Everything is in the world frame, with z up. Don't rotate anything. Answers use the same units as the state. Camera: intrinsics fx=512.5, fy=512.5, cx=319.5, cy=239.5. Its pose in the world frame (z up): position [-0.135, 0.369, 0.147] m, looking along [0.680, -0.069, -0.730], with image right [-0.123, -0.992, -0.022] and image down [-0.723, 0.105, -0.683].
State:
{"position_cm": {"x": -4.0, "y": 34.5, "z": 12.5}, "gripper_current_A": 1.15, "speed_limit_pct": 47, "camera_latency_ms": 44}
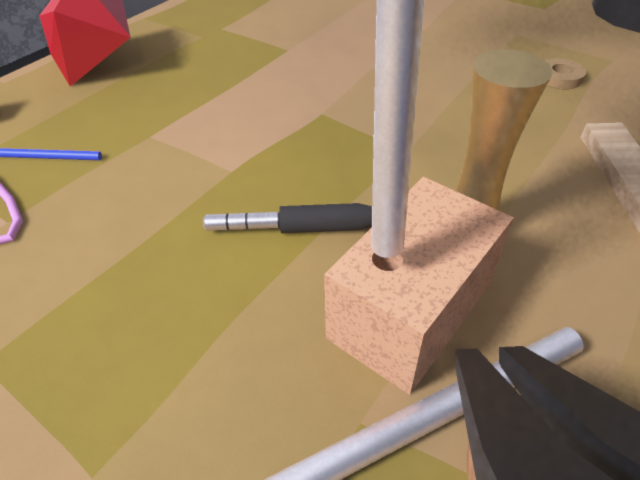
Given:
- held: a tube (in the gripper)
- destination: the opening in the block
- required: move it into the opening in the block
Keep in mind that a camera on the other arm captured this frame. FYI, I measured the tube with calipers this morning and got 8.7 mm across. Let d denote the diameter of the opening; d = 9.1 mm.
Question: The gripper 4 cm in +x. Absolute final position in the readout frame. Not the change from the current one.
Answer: {"x": 0.0, "y": 34.5, "z": 12.5}
